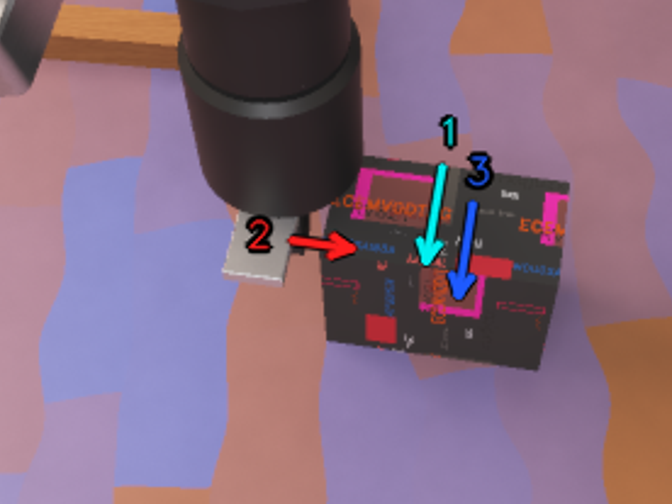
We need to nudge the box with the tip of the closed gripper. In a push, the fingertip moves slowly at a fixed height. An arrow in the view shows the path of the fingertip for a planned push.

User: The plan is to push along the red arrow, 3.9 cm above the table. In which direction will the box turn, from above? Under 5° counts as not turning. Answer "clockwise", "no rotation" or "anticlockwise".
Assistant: no rotation
